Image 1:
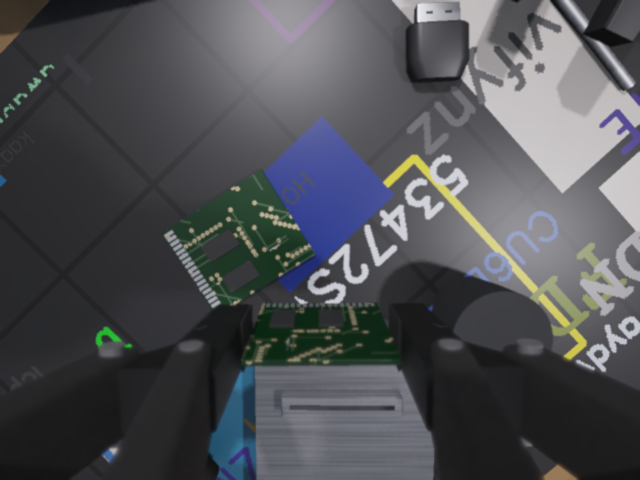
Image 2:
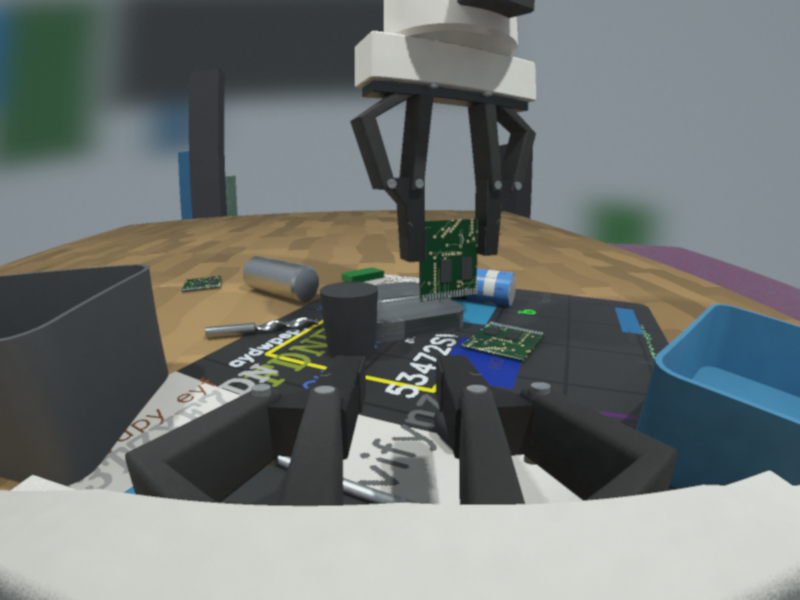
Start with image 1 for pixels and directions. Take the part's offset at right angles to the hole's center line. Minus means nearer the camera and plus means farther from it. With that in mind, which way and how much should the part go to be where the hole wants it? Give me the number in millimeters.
+40.8 mm
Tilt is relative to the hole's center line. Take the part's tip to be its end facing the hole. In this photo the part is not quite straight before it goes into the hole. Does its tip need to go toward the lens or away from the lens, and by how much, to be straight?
Away from the lens, 3°
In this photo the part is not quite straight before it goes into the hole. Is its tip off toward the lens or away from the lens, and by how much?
Toward the lens, 3°
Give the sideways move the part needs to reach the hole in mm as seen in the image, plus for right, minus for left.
+5.3 mm
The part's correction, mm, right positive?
5.3 mm
